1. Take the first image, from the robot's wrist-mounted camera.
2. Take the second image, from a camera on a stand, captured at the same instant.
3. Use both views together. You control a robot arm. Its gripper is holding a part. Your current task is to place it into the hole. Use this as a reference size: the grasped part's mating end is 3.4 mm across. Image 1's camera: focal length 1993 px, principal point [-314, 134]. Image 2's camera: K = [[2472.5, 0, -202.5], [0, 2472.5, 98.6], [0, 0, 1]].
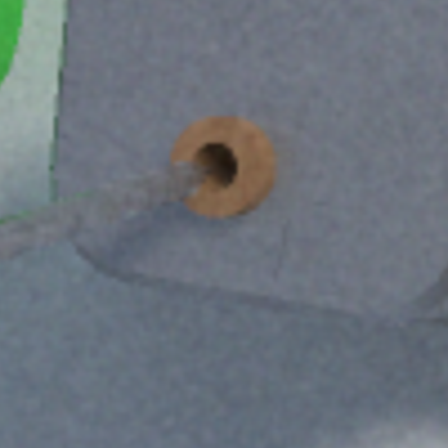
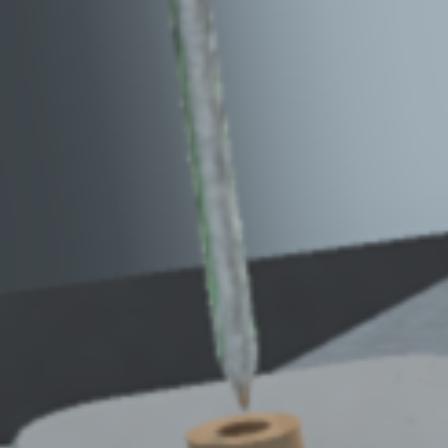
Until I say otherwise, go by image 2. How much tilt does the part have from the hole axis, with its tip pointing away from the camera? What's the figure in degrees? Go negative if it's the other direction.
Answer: +8
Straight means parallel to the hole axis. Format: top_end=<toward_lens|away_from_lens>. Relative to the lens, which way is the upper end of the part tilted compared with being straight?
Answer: top_end=toward_lens
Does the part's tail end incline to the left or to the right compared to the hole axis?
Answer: Right
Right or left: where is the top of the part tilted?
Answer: right
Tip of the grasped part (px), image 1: [210, 169]
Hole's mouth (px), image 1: [214, 167]
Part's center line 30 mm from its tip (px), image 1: [41, 226]
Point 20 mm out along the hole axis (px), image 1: [106, 169]
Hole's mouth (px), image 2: [242, 428]
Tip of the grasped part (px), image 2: [244, 409]
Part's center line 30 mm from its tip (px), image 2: [199, 74]
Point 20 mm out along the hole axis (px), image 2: [204, 201]
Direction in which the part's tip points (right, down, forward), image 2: [0.17, 0.96, 0.24]
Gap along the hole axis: 2 mm
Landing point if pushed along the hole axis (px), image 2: [248, 428]
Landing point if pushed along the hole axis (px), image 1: [218, 169]
